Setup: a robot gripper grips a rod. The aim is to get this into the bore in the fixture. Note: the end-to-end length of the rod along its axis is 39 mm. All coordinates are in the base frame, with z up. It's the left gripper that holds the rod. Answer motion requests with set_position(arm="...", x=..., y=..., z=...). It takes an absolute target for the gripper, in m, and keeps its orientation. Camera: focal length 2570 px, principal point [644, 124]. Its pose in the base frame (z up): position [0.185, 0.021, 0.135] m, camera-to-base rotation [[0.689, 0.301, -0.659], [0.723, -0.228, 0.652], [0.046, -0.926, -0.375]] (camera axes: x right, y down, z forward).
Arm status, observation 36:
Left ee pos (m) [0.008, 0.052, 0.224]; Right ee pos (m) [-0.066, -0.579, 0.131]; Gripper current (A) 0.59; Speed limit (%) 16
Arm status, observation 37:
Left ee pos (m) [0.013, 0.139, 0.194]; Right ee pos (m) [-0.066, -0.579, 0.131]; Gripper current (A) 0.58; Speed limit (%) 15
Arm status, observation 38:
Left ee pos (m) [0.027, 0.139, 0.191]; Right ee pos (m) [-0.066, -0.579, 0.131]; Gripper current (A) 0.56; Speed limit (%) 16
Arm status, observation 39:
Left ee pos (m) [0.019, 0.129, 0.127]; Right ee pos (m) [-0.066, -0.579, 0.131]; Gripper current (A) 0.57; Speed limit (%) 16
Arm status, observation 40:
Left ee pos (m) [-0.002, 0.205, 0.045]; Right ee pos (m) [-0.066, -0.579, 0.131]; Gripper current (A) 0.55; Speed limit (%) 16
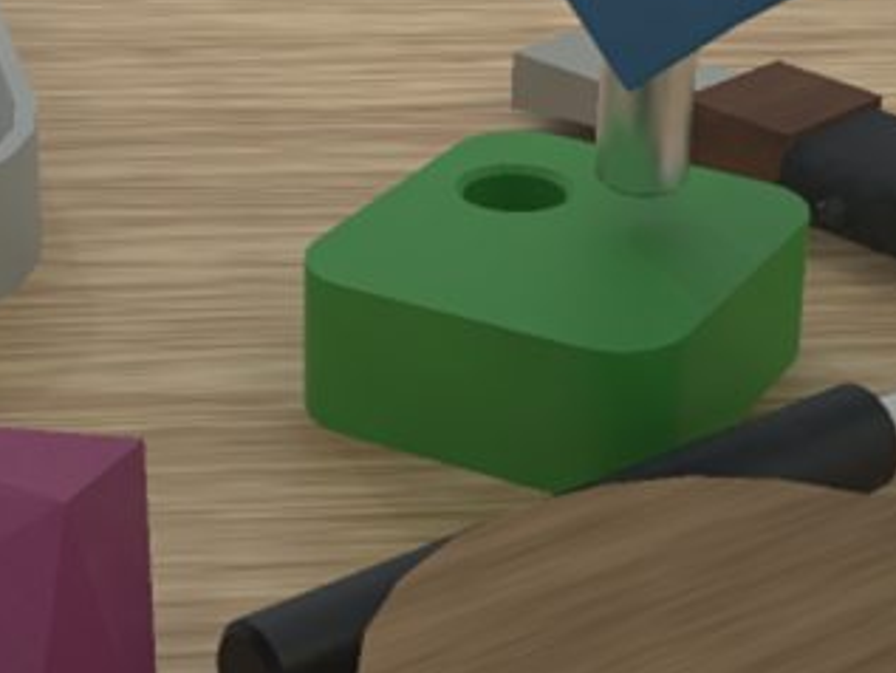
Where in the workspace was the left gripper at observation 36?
[0.008, 0.052, 0.224]
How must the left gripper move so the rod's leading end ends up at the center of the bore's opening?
set_position(arm="left", x=-0.016, y=0.199, z=0.041)
